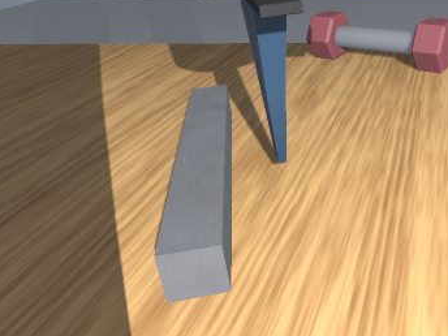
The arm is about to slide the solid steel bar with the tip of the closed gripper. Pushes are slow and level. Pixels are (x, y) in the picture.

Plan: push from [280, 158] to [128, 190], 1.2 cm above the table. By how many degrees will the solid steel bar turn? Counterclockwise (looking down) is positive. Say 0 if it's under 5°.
-29
